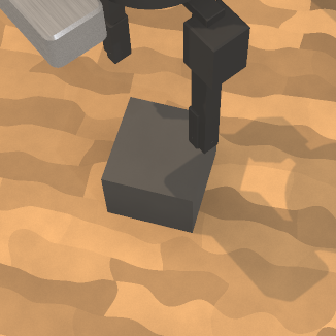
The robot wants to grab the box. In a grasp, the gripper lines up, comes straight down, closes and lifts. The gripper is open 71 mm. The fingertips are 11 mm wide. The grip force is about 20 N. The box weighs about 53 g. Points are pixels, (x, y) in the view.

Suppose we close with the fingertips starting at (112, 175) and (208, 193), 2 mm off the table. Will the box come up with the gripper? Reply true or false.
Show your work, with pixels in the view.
Way in: clear.
The fingers overlap it by 47 mm from their tips.
Width at the pads: 63 mm
Once gripped, the pads press on it head-on.
Weight: about 53 g
Center of mass: (161, 165), 3 mm horizontally from the middle of where it's gripped
The pads can hold that.
Answer: true
